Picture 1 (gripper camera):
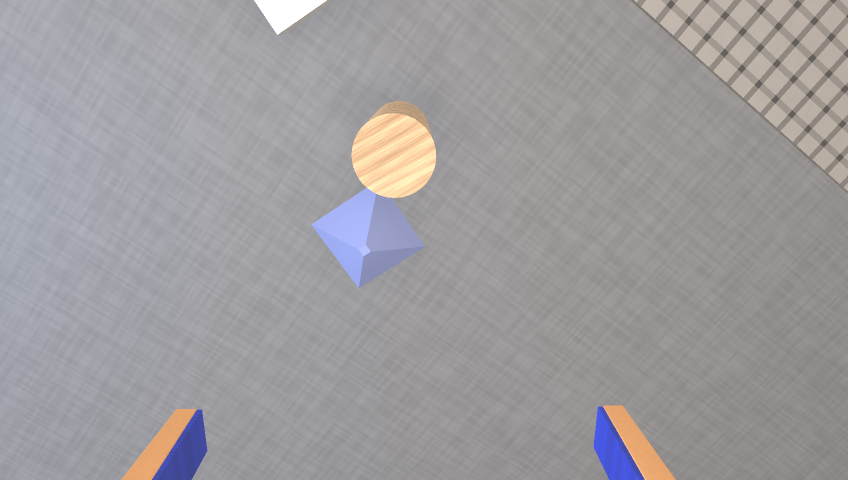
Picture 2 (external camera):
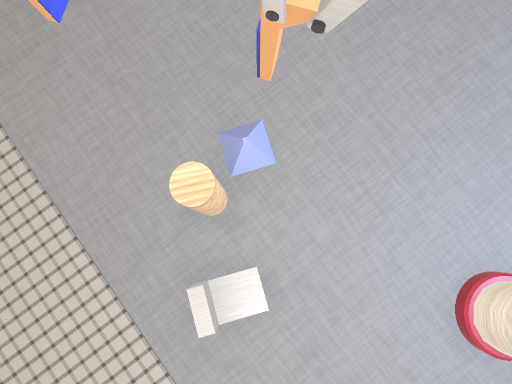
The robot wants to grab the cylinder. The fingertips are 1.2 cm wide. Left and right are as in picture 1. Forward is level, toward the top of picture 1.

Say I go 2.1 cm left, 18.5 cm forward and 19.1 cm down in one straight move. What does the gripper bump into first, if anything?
Nothing
